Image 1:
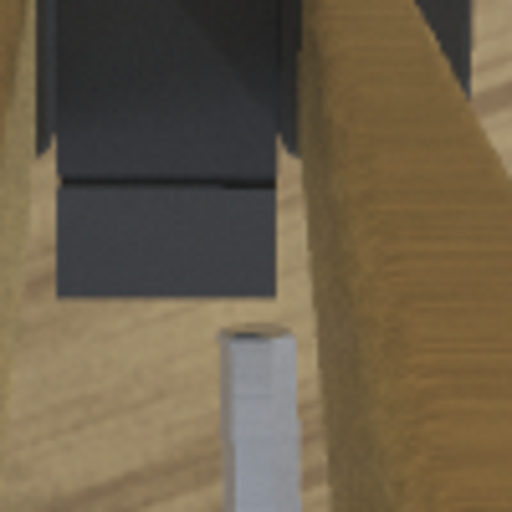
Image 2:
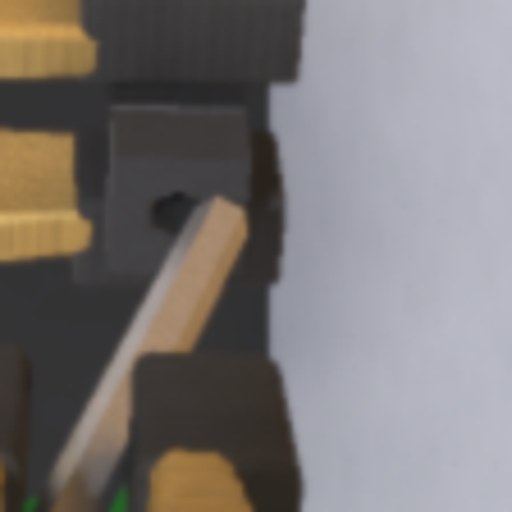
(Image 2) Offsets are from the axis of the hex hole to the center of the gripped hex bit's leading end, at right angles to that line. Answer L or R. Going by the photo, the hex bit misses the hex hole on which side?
R
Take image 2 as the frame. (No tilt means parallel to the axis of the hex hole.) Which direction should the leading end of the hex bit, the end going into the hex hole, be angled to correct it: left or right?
left
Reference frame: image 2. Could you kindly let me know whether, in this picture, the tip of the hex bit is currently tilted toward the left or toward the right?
The tip is tilted toward the right.
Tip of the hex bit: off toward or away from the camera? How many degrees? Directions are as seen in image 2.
Away, 4°
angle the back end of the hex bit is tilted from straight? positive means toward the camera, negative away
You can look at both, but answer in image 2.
+4°
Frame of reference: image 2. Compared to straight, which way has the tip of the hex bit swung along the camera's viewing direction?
Away from the camera
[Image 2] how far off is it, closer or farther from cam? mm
closer, 4.8 mm
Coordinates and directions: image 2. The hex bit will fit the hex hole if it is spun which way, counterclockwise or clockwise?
clockwise
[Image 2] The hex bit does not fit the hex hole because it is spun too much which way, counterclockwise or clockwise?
counterclockwise
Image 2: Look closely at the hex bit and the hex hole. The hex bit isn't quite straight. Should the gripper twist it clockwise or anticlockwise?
clockwise
